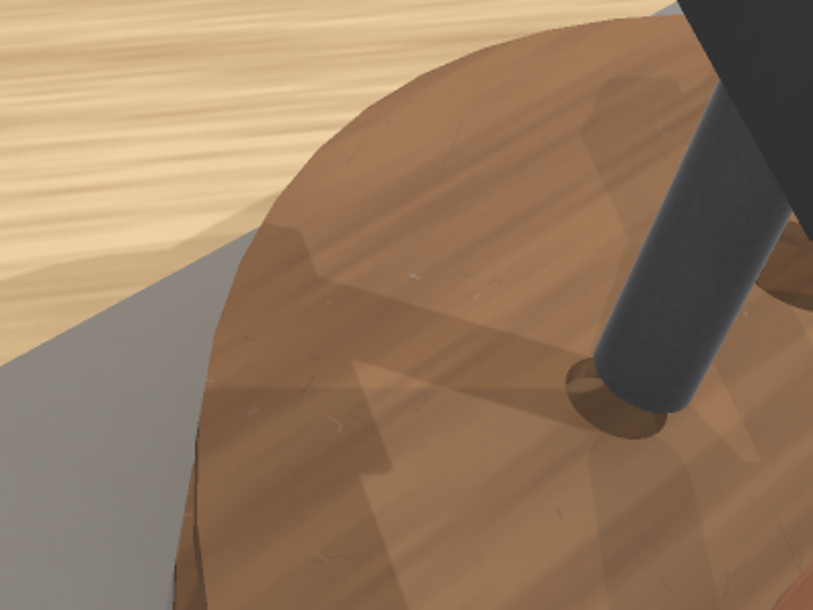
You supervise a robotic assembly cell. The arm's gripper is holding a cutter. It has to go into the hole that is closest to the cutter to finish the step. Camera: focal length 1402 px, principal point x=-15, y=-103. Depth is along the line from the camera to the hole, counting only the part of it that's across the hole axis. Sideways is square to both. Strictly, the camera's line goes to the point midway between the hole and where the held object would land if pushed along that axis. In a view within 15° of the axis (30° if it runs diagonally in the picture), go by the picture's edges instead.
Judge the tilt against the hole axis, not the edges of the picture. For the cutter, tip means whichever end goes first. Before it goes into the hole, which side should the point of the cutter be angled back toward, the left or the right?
It should be angled back toward the right.
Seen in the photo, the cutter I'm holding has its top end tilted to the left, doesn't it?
No
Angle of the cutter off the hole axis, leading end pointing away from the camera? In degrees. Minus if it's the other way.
-1
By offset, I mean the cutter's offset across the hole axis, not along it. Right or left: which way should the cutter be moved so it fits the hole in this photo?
left
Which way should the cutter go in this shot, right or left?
It should go left.
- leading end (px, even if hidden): x=640, y=378
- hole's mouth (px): x=615, y=397
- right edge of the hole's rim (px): x=665, y=422
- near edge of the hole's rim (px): x=601, y=430
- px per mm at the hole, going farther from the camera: 9.6
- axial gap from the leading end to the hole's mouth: 3.2 mm
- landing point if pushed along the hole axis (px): x=628, y=404
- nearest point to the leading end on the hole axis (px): x=627, y=370
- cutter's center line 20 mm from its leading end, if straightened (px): x=723, y=191
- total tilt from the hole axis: 2 degrees
